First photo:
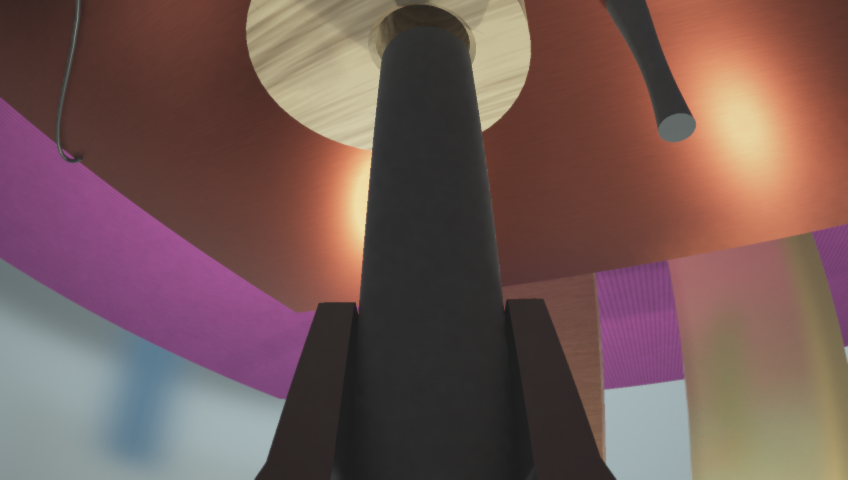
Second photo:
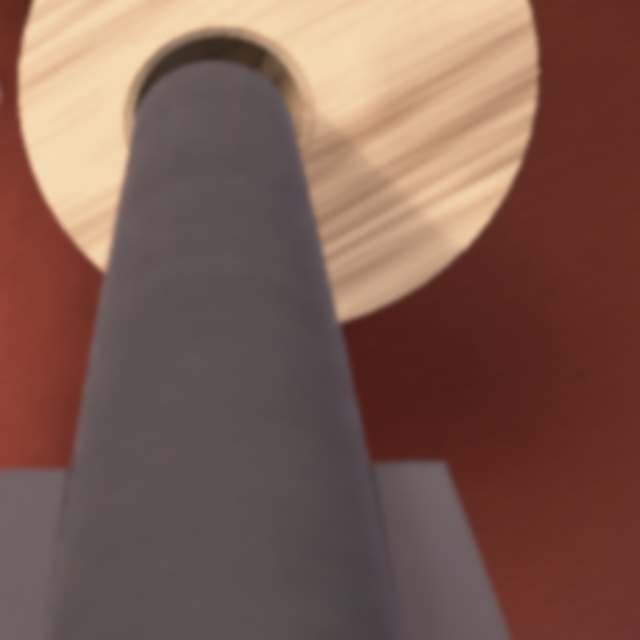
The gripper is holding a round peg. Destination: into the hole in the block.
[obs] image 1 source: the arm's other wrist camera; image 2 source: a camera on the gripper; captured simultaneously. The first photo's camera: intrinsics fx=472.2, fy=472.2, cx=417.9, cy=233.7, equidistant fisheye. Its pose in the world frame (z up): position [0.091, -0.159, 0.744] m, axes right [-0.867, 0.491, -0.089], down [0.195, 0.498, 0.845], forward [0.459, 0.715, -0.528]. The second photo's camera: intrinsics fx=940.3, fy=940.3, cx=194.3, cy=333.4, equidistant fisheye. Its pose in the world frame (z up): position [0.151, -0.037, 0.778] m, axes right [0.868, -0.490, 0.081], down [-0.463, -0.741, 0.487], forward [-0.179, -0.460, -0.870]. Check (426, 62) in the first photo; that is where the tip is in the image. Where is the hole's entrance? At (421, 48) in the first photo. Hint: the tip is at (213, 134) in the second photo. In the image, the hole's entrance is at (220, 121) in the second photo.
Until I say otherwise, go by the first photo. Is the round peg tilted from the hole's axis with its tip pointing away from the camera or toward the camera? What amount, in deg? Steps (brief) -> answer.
Tip at (426, 62)
50 mm back along its center line: (428, 179)
If it were straight, that would be at (409, 190)
The difference has a component of 11.6 px toward the camera
At about 2.62 px/mm, that's 11.6 / 2.62 = 4.4 mm
Its tail end leans asin(4.4 / 50) = 5° that way, so its tip points away from the camera
Answer: away, 5°
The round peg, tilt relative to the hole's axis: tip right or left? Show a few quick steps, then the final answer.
Tip at (426, 62)
50 mm back along its center line: (428, 179)
If it were straight, that would be at (409, 190)
The difference has a component of 17.3 px right
At about 4.27 px/mm, that's 17.3 / 4.27 = 4.1 mm
Its tail end leans asin(4.1 / 50) = 5° that way, so its tip points left
Answer: left
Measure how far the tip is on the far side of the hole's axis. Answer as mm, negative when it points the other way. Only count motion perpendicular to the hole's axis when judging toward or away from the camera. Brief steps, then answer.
The first photo: tip at (426, 62), hole at (421, 48)
The second photo: tip at (213, 134), hole at (220, 121)
Let g be the gap along the axis, d the offset away from the first photo's camera, and s the offset to the right in the first photo
s ≈ 1.9 mm
In the first photo it looks 4.1 mm out along the axis: 0.58 g + 0.81 d - 0.01 s = 4.1
In the second photo it looks 1.6 mm out along the axis: 0.3 g - 0.85 d - 0.42 s = 1.6
Solving: g = 7.4 mm, d = -0.2 mm
Answer: -0.2
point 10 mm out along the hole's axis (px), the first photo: (419, 66)
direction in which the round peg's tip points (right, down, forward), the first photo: [0.00, -0.80, 0.60]
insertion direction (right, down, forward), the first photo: [0.09, -0.84, 0.53]
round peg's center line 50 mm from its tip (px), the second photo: (216, 286)
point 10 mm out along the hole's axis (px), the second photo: (226, 138)
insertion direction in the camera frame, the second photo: [-0.08, -0.49, 0.87]
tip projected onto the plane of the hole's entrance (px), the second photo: (209, 122)
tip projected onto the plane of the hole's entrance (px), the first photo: (427, 48)
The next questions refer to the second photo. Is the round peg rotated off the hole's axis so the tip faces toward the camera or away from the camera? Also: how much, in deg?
toward, 3°
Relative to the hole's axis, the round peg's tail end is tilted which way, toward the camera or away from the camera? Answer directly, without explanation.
away
